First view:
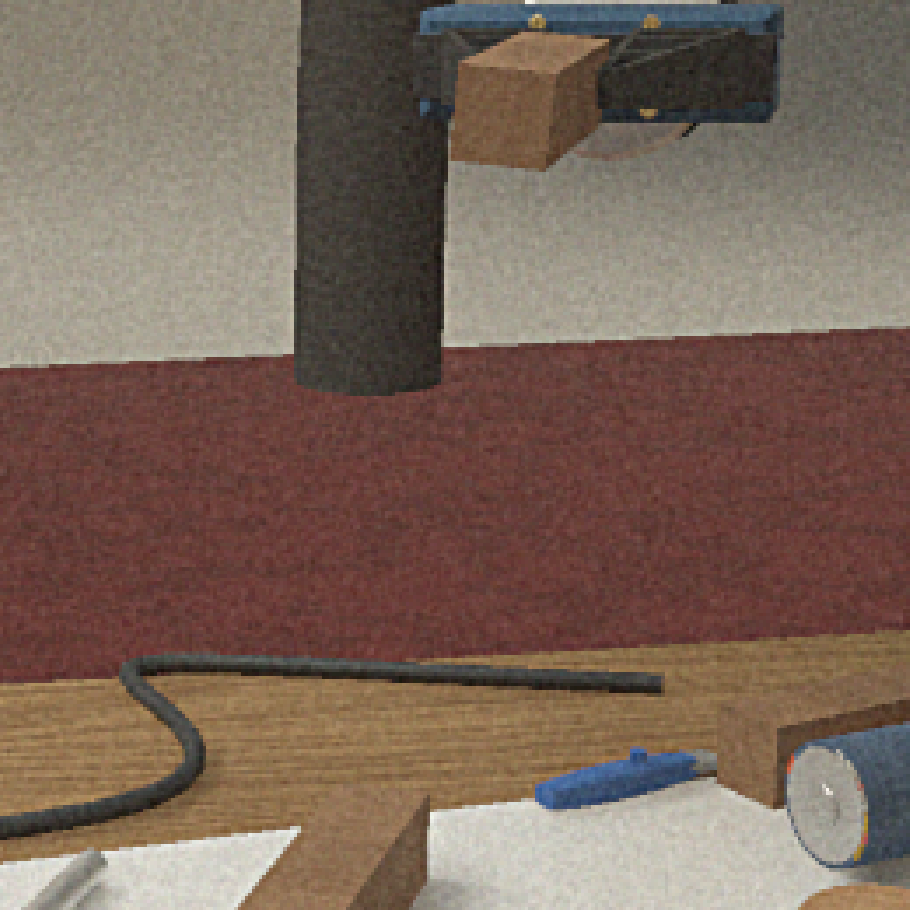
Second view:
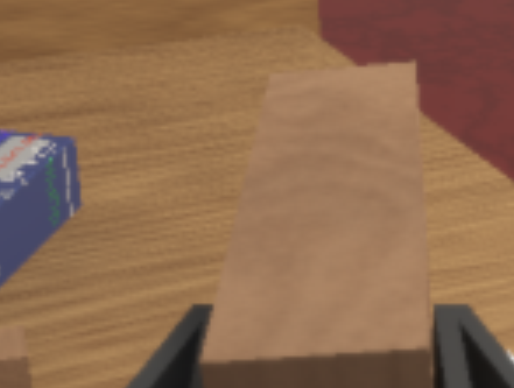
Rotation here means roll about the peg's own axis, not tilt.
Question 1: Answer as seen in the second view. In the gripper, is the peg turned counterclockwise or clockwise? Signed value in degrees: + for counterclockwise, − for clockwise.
6
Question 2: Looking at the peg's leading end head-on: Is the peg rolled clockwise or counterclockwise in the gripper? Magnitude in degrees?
clockwise, 6°
